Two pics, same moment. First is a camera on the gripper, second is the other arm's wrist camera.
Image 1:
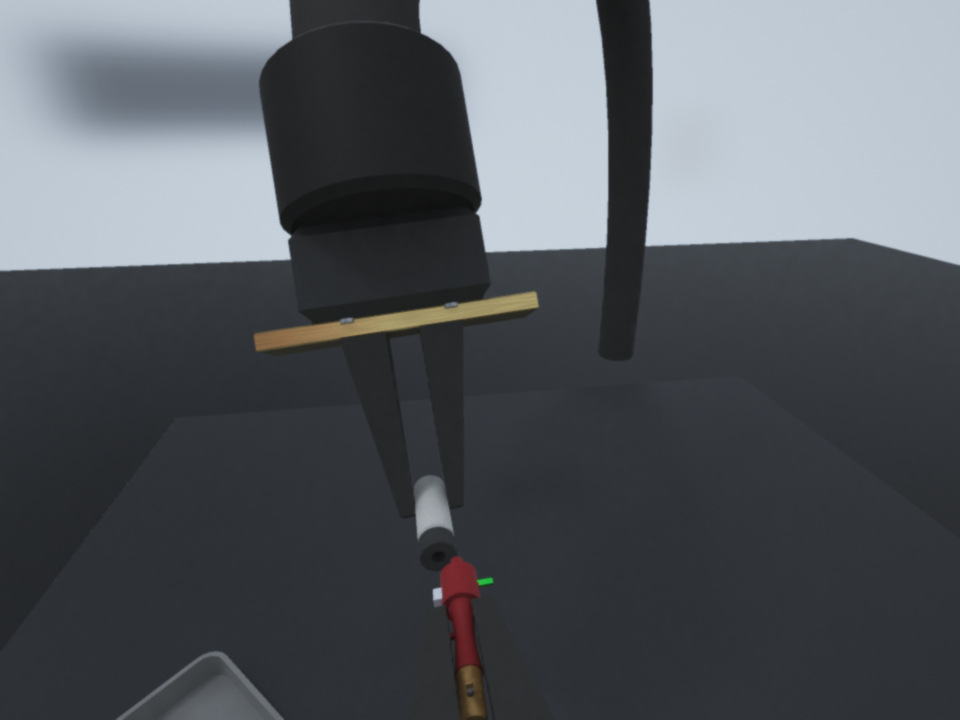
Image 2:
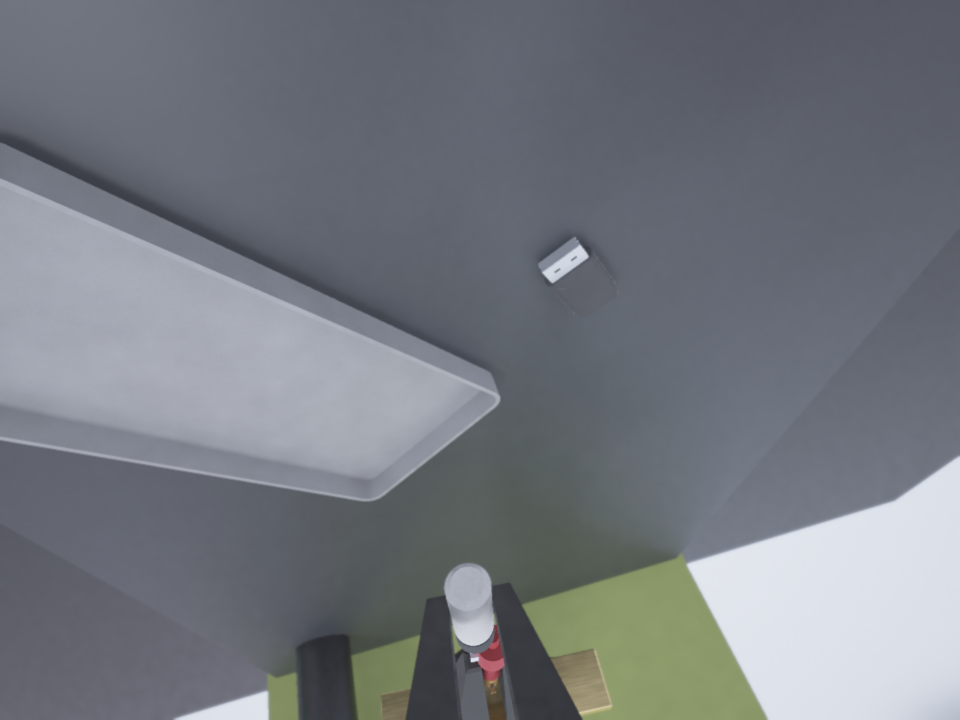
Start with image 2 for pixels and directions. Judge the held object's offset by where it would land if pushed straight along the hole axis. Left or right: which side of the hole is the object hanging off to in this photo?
right

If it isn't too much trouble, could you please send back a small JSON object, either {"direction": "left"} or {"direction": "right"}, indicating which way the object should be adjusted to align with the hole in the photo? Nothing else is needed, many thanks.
{"direction": "left"}

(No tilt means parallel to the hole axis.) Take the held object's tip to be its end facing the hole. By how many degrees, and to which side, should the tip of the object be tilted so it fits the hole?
3° to the left
